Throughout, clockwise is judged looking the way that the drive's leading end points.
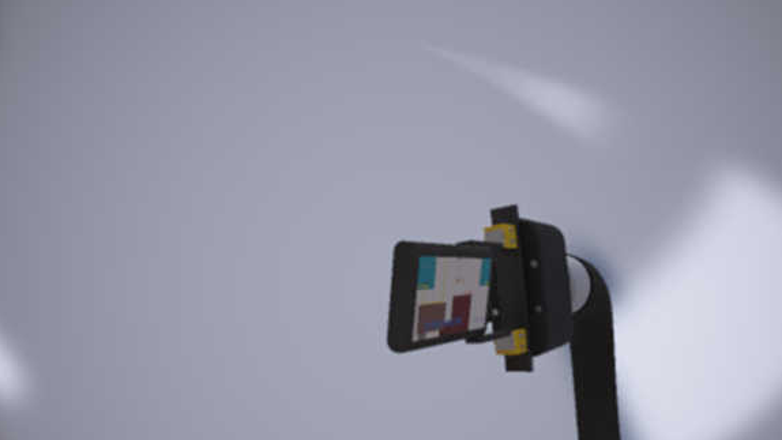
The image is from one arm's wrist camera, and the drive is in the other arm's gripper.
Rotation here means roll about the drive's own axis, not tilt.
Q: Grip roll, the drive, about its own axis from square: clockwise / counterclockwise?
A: Counterclockwise
